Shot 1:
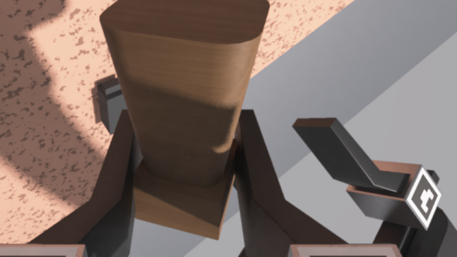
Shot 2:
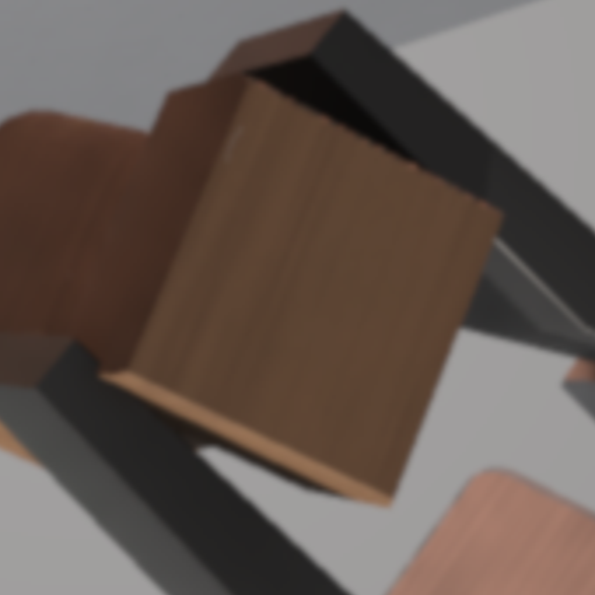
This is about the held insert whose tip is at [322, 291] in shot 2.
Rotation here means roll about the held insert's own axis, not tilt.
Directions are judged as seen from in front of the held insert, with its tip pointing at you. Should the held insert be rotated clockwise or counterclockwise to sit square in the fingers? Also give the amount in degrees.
clockwise, 17 degrees

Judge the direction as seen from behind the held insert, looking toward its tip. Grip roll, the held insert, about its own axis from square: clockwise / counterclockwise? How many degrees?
clockwise, 17 degrees

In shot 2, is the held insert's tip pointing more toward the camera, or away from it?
toward
